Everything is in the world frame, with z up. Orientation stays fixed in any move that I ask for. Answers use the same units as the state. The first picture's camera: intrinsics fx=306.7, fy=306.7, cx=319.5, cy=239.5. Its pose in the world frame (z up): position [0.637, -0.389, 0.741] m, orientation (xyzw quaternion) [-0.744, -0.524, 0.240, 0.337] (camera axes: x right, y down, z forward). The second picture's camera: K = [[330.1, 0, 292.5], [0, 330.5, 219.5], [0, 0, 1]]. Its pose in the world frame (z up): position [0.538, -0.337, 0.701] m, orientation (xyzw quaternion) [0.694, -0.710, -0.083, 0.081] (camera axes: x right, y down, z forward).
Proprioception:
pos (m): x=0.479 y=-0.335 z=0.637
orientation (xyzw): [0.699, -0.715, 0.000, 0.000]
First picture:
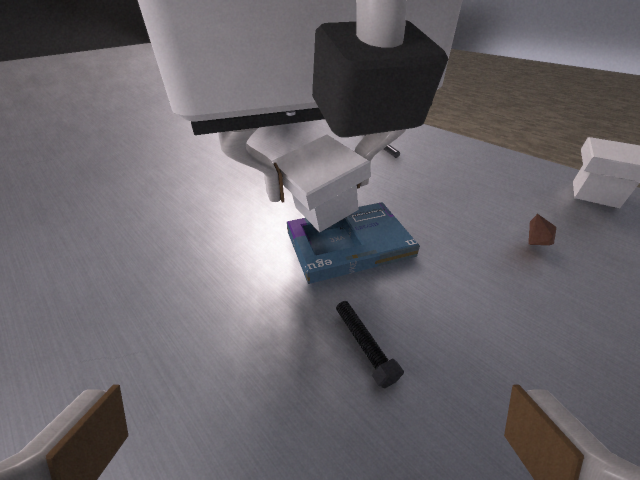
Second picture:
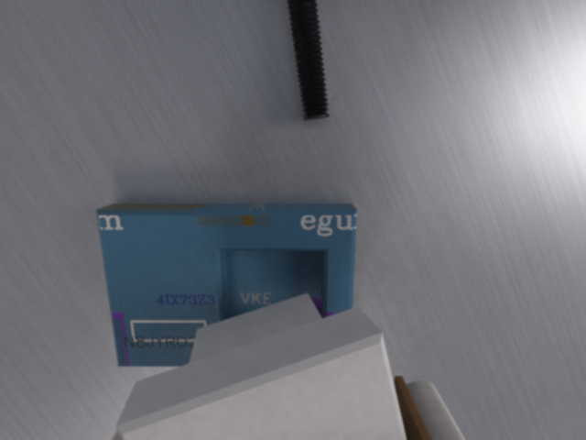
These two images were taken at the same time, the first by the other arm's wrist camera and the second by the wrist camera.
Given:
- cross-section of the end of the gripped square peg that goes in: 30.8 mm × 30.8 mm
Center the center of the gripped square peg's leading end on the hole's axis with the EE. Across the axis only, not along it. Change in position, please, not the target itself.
x=0.012 y=-0.001 z=0.000
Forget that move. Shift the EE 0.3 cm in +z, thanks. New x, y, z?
x=0.479 y=-0.335 z=0.640
